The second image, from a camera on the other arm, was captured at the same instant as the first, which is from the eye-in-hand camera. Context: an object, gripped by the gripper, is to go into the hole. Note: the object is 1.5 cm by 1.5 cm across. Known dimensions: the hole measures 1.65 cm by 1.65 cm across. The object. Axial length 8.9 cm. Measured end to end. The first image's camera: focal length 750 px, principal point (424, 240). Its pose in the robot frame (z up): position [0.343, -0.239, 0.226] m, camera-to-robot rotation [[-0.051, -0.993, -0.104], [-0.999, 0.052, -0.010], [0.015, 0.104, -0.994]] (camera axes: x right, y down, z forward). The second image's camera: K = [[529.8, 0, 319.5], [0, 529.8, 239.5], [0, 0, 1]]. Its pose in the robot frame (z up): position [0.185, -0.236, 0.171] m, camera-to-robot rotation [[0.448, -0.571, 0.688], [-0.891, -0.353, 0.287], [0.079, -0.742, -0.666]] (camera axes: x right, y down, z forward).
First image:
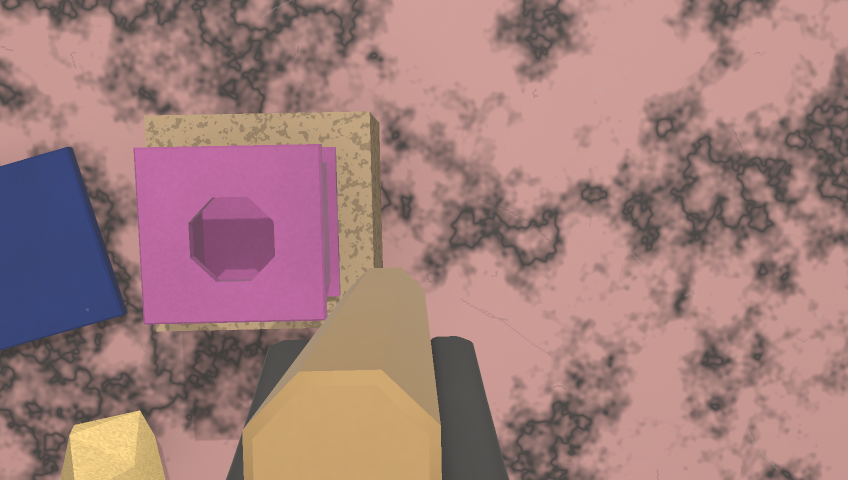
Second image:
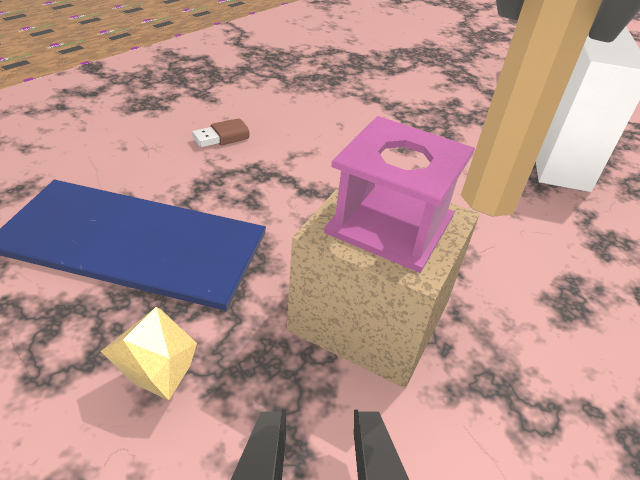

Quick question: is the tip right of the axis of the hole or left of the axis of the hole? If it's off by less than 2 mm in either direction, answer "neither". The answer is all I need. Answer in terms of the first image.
Right
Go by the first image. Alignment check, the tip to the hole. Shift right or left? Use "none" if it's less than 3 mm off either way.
Left
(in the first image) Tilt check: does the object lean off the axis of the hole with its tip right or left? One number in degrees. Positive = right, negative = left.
0.1
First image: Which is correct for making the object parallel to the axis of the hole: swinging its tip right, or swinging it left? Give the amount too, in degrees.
Left, 0.1°
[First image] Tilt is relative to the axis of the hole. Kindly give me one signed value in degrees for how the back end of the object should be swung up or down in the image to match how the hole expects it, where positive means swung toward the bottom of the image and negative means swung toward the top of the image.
+3.0°
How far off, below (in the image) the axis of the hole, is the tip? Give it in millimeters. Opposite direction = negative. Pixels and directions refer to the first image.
12.7
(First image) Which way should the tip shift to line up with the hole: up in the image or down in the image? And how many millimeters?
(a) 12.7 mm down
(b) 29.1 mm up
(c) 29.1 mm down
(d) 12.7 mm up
d
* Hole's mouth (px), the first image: (231, 239)
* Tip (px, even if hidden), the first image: (386, 306)
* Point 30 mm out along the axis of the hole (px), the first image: (185, 259)
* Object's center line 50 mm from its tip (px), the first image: (371, 360)
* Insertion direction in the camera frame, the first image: [-0.02, -0.10, 0.99]
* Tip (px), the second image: (488, 202)
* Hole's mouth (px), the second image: (405, 154)
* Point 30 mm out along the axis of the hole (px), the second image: (425, 64)
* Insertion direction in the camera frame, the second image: [-0.08, 0.74, 0.67]
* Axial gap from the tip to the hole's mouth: 2.6 mm
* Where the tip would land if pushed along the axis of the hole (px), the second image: (485, 209)
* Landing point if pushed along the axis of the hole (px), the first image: (386, 303)
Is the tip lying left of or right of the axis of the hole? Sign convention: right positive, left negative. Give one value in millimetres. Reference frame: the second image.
27.1
